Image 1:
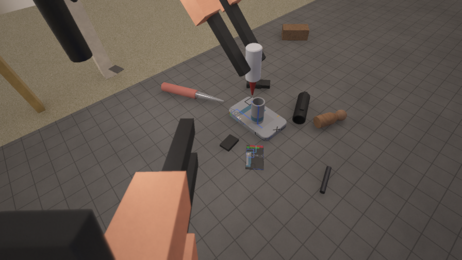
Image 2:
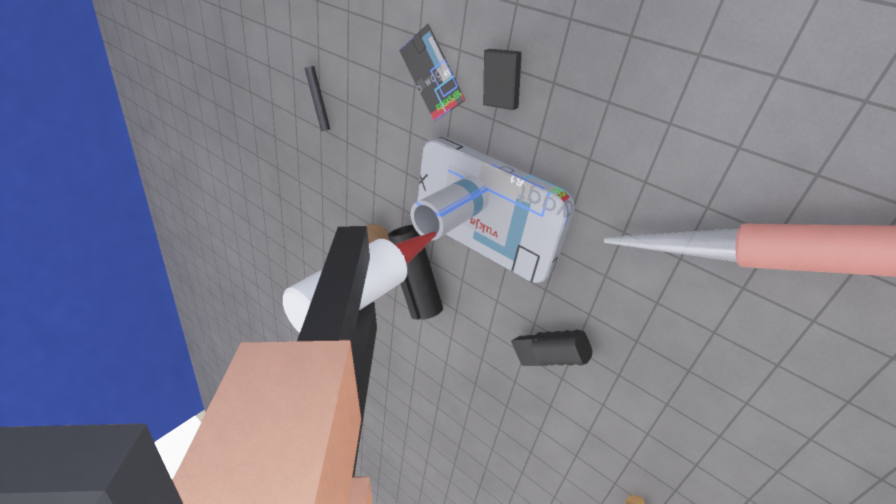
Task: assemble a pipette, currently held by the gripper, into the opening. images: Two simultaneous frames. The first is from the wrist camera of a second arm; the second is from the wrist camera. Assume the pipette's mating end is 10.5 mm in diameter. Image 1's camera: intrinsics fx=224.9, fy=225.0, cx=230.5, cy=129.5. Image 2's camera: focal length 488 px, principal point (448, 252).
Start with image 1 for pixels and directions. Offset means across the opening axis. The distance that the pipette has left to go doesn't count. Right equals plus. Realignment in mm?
8 mm
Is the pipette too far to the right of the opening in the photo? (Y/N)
N
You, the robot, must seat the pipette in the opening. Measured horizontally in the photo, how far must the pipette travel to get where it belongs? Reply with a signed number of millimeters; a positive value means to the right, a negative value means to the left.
+8 mm
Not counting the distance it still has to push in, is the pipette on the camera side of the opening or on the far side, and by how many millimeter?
On the far side, 5 mm.
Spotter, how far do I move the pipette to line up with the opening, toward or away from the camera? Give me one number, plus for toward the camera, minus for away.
+5 mm
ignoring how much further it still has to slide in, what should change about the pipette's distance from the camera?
make it closer
